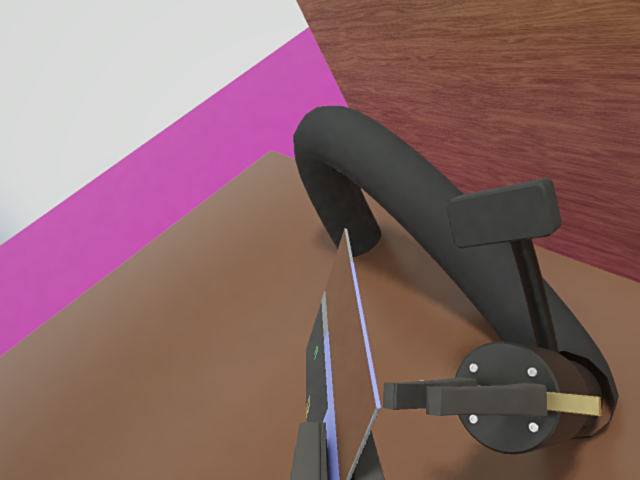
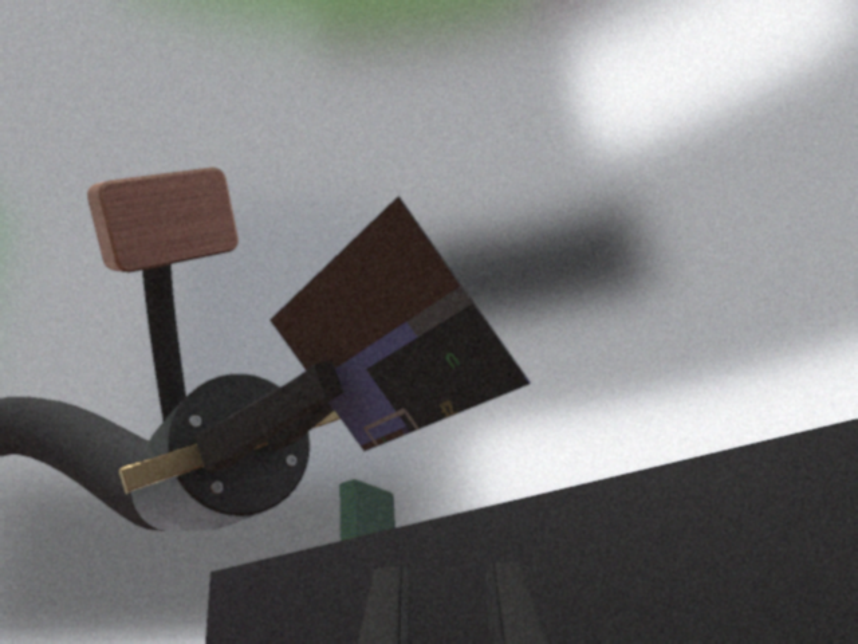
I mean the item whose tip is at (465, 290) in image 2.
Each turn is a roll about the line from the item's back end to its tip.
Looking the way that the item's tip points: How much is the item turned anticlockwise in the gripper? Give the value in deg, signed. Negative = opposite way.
-18
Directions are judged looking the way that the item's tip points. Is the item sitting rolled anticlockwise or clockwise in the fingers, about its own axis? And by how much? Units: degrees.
Clockwise, 18°
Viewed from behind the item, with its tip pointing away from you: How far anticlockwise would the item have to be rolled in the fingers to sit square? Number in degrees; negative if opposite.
18
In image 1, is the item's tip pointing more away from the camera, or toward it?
Away
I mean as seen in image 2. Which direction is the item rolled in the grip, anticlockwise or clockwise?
Anticlockwise
